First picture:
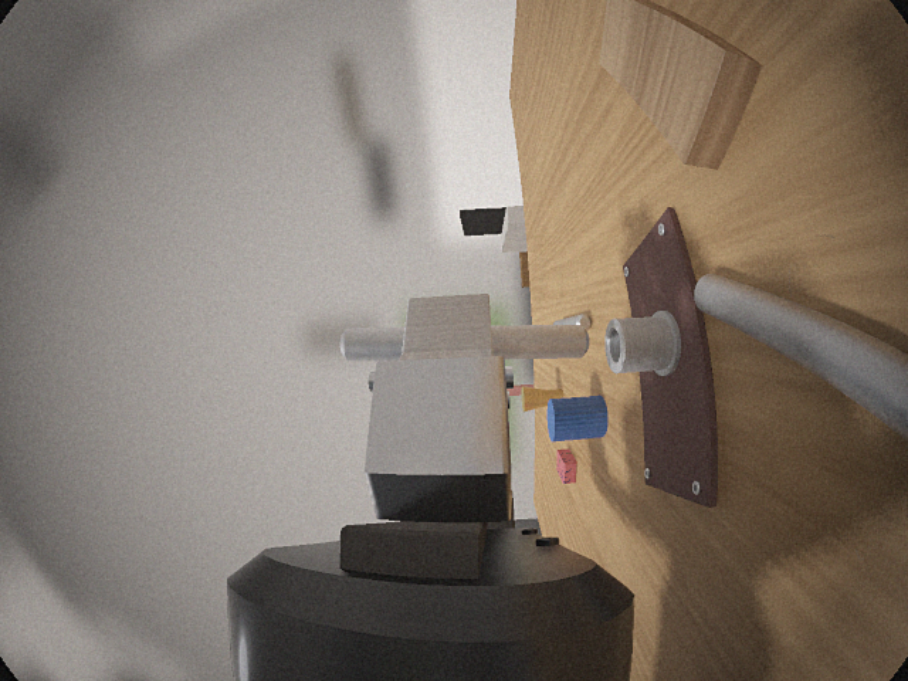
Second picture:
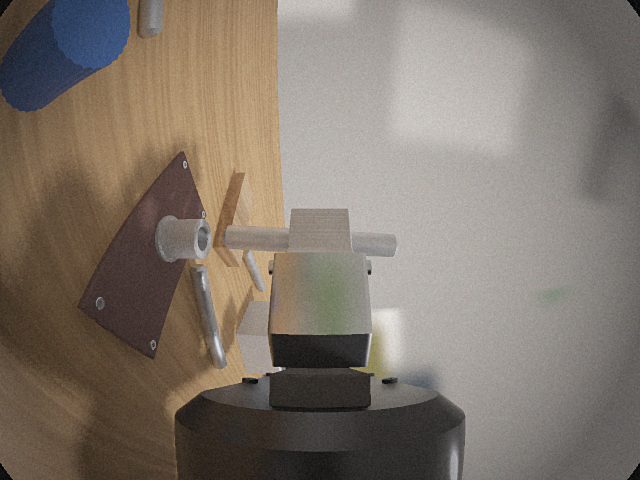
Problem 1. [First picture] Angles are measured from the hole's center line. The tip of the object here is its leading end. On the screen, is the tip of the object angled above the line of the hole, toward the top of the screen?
No
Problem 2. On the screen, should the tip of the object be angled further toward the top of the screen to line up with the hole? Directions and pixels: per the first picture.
Yes
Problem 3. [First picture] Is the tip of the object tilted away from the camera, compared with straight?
Yes
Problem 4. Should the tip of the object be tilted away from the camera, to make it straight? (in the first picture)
No
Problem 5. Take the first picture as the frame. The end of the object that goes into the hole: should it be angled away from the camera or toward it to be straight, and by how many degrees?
Toward the camera, 5°
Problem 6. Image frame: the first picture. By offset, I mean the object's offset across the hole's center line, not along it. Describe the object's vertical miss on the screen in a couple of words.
Too far up
